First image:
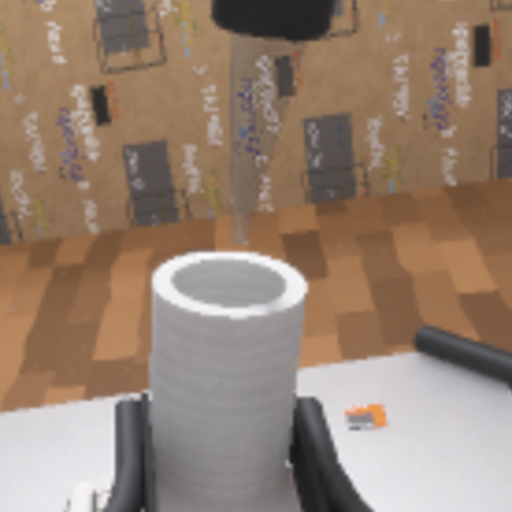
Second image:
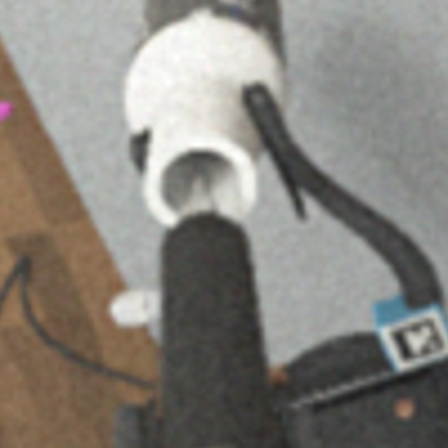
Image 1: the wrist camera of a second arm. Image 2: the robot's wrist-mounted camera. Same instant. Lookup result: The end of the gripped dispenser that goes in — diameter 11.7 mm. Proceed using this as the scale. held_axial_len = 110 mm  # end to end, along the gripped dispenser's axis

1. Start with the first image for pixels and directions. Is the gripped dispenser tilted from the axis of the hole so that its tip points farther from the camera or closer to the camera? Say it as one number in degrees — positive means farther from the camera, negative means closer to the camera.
-2
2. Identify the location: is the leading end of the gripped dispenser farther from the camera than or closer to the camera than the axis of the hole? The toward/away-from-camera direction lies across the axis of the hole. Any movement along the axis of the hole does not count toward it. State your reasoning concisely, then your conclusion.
The first image: tip at (238, 242), hole at (229, 281)
The second image: tip at (200, 181), hole at (200, 186)
Let g be the gap along the axis, d the offset away from the first image's camera, and s the offset to the right in the first image
s ≈ 1.1 mm
In the first image it looks 6.3 mm out along the axis: 0.91 g + 0.42 d = 6.3
In the second image it looks -0.9 mm out along the axis: 0.44 g - 0.85 d - 0.3 s = -0.9
Solving: g = 5.3 mm, d = 3.4 mm
=> Farther
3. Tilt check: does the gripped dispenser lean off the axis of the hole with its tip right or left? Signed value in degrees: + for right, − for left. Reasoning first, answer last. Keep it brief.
Tip at (238, 242)
30 mm back along its center line: (265, 52)
If it were straight, that would be at (251, 53)
The difference has a component of 14.6 px right
At about 6.88 px/mm, that's 14.6 / 6.88 = 2.1 mm
Its back end leans asin(2.1 / 30) = 4° that way, so its tip points left
=> -4
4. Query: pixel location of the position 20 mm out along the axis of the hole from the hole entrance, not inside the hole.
(236, 161)
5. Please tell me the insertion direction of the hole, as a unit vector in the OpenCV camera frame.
[0.00, 0.89, 0.46]
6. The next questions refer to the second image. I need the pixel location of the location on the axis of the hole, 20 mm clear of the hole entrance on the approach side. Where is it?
(197, 229)
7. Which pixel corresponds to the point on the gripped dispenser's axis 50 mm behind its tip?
(208, 292)
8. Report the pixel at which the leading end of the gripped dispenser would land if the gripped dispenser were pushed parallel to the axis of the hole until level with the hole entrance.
(201, 171)
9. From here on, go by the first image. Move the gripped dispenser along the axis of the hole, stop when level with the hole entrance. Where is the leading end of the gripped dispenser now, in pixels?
(236, 273)
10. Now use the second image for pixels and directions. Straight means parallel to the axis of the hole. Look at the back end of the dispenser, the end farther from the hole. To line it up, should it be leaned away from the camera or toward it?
Away
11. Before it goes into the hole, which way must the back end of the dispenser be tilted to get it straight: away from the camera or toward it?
The back end must be tilted 3° away from the camera.
